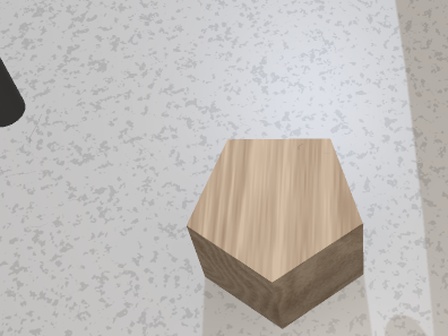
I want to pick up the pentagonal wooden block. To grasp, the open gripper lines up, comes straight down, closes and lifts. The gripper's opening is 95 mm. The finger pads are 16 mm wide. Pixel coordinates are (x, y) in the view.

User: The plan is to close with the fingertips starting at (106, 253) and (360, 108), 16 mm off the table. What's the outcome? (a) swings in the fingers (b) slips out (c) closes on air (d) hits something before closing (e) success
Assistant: b
